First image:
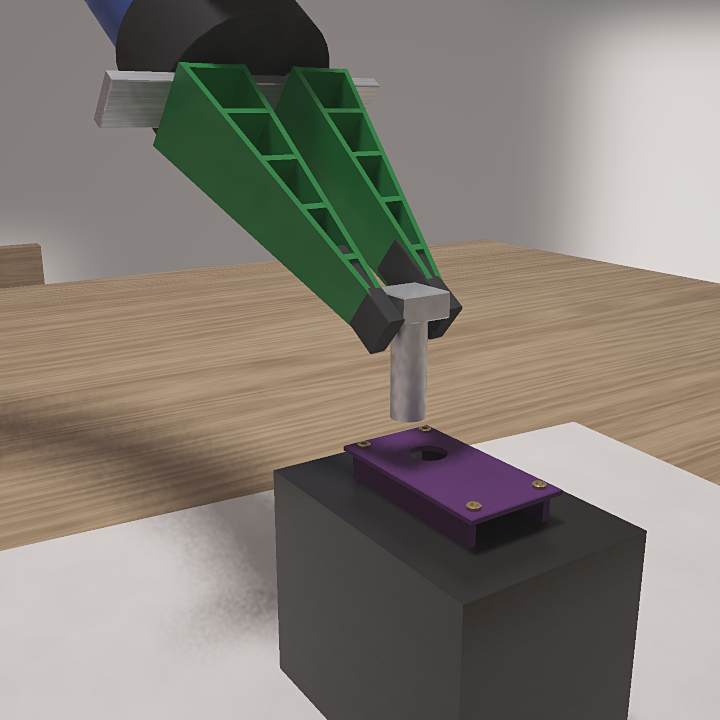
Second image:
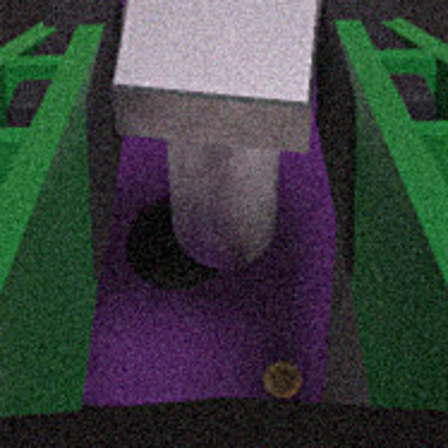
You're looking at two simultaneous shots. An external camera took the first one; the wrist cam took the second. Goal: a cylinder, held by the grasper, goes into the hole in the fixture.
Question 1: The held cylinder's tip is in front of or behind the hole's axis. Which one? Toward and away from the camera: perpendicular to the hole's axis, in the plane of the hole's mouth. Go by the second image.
In front
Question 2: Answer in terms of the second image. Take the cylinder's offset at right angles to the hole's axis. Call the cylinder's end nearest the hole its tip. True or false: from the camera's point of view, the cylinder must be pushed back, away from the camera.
True
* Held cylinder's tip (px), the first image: [407, 416]
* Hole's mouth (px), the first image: [428, 453]
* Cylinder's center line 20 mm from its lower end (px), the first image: [408, 363]
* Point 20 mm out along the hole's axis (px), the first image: [429, 401]
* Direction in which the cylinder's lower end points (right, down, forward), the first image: [0.00, 0.96, 0.28]
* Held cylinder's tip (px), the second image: [224, 220]
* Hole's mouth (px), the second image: [177, 241]
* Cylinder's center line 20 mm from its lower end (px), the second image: [223, 143]
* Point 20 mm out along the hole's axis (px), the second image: [171, 173]
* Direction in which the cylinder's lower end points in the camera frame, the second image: [0.02, 0.57, 0.82]
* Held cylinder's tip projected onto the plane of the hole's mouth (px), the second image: [225, 269]
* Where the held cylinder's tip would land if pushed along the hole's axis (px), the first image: [407, 454]
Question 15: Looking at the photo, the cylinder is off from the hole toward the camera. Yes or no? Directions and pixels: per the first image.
Yes
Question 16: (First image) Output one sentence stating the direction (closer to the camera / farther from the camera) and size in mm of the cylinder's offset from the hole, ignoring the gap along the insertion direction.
The cylinder is 1.7 mm closer to the camera.
